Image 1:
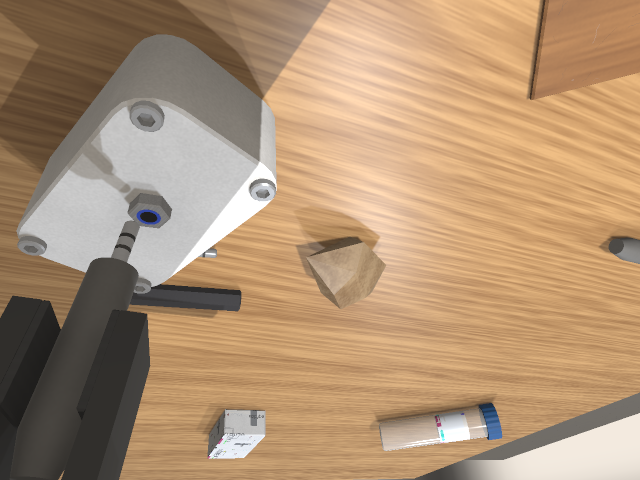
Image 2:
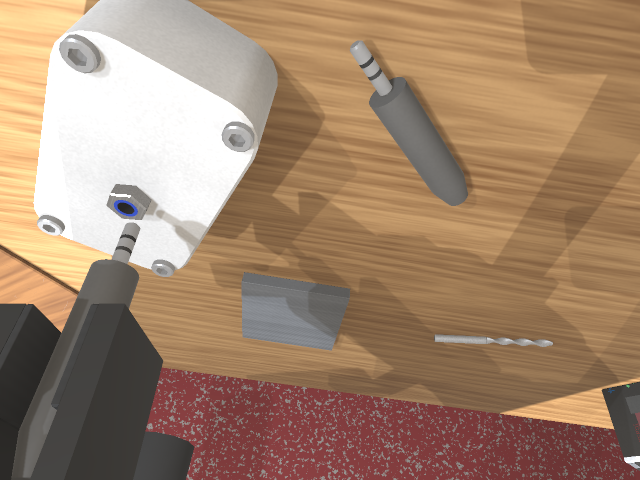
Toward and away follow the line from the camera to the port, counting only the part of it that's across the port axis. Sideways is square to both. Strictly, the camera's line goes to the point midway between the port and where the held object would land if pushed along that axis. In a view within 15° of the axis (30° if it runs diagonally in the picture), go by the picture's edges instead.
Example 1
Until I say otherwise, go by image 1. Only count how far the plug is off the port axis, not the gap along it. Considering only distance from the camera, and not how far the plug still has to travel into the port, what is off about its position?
It is too close to the camera

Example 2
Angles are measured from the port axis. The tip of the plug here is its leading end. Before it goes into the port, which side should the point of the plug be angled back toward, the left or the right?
It should be angled back toward the left.

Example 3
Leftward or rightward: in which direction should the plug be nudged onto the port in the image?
Rightward

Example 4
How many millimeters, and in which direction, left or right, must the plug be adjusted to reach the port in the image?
3 mm, right

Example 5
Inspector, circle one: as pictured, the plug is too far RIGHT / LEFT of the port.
Left
